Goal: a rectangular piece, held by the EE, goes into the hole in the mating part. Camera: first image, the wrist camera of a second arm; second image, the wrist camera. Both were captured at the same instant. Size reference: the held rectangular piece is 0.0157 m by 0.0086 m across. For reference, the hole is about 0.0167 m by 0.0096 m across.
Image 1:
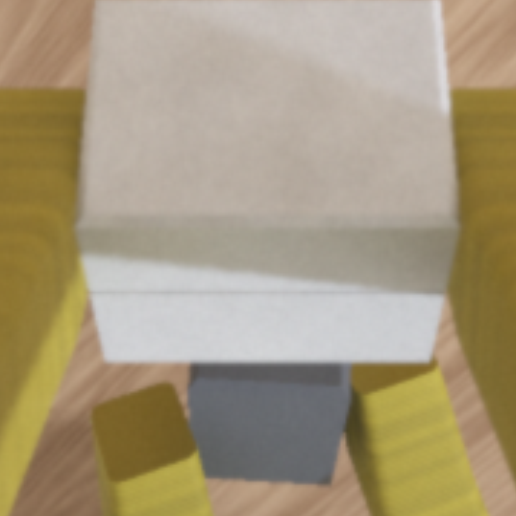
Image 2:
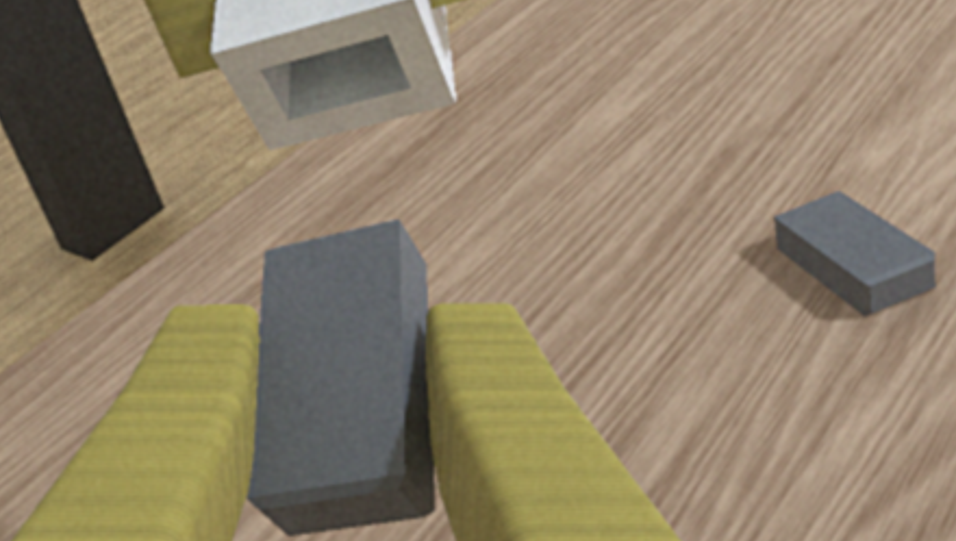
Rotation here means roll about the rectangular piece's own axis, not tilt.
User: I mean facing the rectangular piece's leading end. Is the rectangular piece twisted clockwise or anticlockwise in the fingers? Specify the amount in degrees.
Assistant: clockwise, 22°
